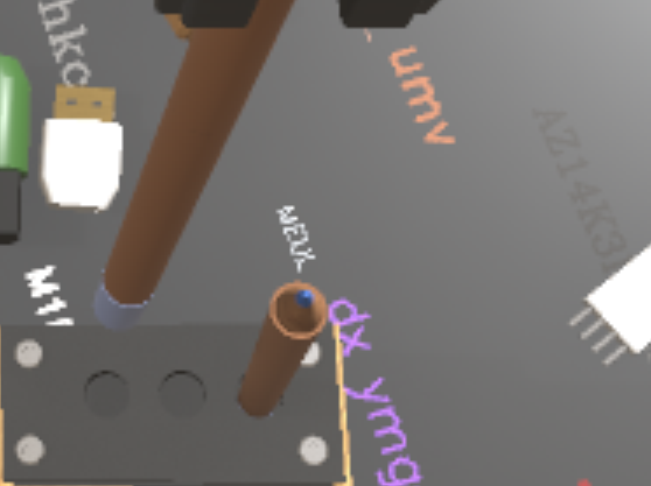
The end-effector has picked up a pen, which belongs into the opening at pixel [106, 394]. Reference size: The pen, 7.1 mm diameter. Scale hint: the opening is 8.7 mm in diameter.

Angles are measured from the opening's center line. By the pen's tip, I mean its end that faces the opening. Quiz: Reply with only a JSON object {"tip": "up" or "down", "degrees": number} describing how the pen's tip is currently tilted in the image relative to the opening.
{"tip": "down", "degrees": 6}

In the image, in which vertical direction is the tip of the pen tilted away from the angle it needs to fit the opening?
Down

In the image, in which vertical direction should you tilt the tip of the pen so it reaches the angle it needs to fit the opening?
Up

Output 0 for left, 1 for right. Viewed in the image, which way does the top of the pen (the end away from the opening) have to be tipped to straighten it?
0

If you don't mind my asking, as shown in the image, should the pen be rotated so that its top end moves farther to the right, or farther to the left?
Its top end should move 8° farther to the left.

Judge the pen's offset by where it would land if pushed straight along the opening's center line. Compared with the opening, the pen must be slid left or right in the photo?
Left

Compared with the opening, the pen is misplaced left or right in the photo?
Right

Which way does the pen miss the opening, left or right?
right

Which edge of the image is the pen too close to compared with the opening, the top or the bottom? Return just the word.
top

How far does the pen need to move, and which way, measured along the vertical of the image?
3.7 mm toward the bottom

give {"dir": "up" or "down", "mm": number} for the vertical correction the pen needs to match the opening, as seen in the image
{"dir": "down", "mm": 3.7}
